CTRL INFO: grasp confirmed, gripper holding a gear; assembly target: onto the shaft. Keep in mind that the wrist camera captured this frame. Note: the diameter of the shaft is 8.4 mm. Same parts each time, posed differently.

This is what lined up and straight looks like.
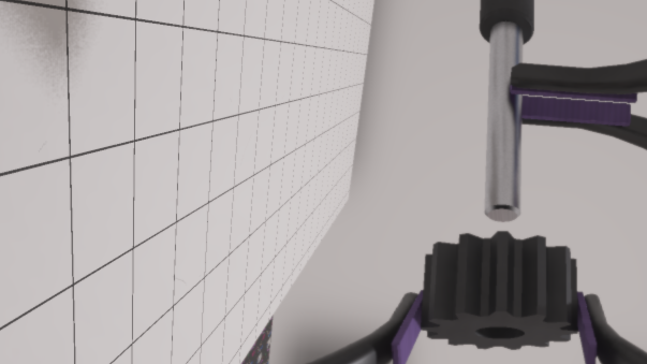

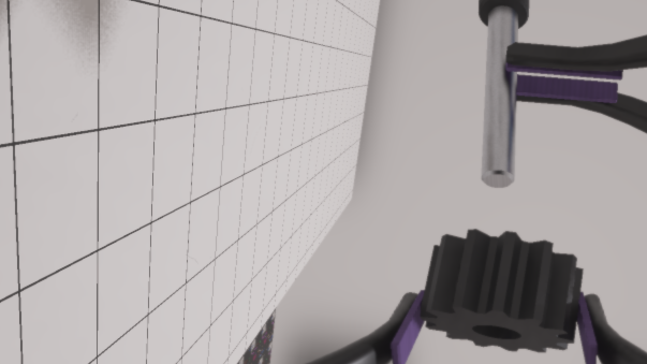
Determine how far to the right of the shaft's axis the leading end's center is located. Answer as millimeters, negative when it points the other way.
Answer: 3
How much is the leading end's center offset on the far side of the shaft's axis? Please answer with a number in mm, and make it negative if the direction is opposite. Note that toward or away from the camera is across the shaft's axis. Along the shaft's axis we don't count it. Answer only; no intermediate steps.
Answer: -8
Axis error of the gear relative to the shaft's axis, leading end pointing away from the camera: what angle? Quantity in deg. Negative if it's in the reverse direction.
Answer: -0.7
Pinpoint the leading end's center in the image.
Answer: (508, 261)

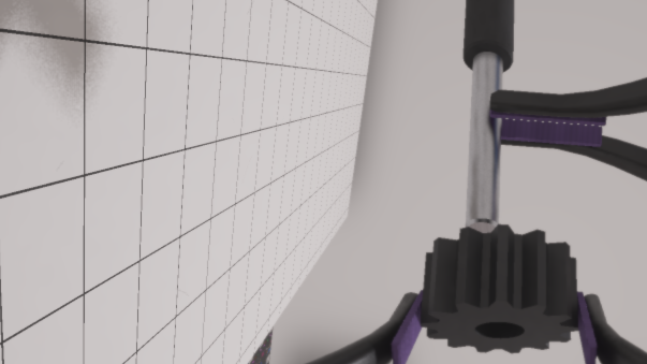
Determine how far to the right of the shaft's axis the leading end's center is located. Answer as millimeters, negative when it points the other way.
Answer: 5
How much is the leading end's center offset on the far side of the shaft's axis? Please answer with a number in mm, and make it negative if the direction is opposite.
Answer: -11
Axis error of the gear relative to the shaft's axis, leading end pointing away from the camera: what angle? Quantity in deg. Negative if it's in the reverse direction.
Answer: 3.4
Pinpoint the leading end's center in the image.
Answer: (501, 261)

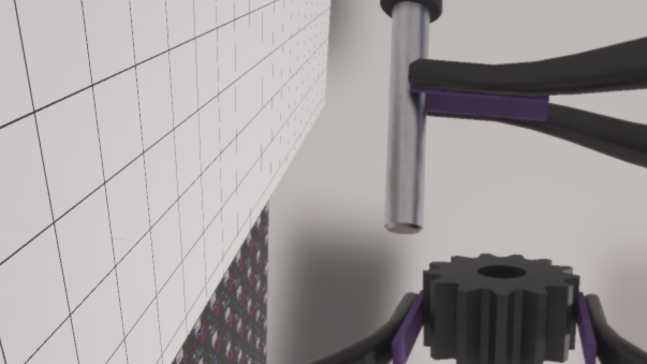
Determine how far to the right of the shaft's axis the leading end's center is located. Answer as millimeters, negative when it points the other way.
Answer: 21
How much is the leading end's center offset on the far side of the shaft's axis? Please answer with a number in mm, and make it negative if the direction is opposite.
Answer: -3
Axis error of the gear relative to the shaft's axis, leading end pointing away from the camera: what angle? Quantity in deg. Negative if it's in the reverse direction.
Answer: -24.8
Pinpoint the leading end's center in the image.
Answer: (502, 271)

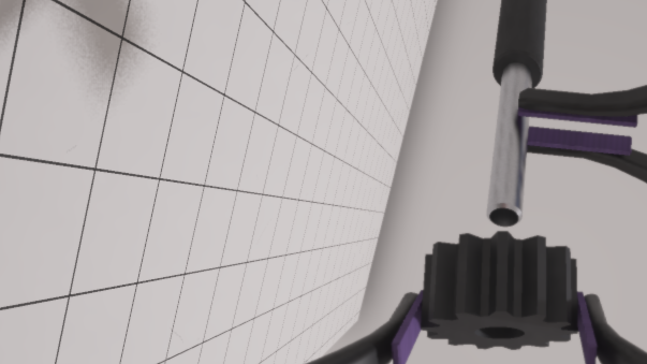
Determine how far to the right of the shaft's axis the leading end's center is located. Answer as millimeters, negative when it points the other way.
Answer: 0
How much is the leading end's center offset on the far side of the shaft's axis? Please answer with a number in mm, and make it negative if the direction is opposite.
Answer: 1
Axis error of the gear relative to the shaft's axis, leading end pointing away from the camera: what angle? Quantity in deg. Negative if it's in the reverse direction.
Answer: -14.3
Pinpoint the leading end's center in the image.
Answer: (501, 261)

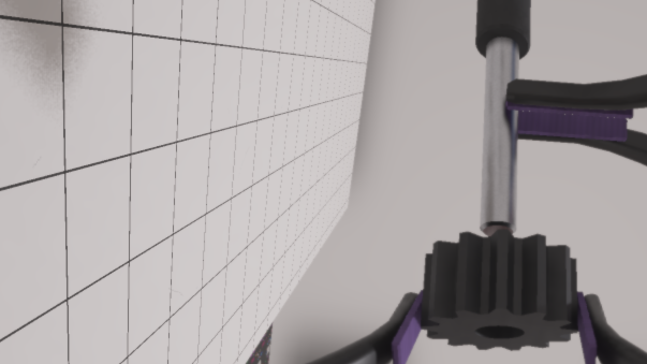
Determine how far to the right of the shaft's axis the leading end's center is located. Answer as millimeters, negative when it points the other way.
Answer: 1
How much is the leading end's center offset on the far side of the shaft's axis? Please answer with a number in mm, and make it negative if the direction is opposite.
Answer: 0
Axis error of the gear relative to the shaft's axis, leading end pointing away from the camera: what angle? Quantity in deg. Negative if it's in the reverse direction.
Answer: 0.6
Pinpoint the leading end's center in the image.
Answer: (501, 261)

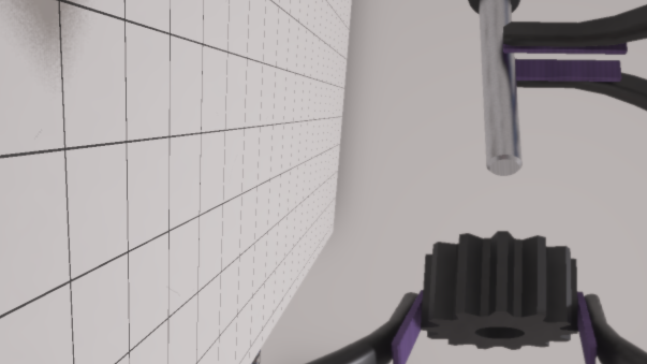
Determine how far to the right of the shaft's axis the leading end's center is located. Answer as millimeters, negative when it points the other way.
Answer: -2
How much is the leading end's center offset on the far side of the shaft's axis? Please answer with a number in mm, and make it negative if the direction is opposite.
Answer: 3
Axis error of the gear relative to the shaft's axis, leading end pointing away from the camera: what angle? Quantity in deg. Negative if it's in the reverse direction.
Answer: -3.2
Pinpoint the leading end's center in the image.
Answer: (501, 261)
